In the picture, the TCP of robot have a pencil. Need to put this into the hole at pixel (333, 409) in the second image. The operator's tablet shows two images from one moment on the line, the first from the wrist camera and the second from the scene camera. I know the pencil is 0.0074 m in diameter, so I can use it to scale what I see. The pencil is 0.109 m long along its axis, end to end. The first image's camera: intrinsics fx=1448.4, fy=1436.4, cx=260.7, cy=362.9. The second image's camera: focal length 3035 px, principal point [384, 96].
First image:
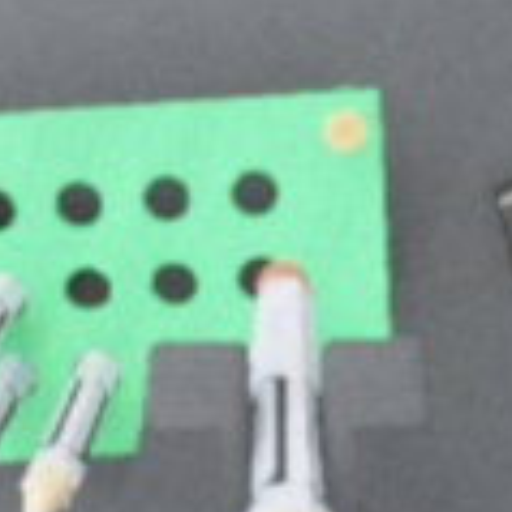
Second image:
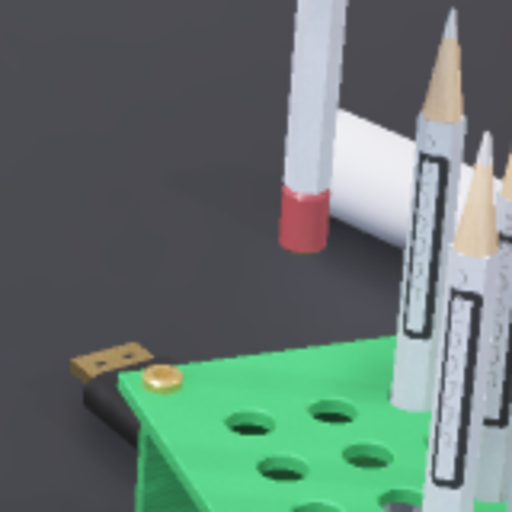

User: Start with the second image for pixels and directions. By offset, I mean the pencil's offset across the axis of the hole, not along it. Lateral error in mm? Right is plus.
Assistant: -7.0 mm
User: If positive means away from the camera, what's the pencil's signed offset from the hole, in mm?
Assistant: +1.3 mm
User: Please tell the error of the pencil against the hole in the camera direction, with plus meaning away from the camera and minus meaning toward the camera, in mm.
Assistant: +1.3 mm
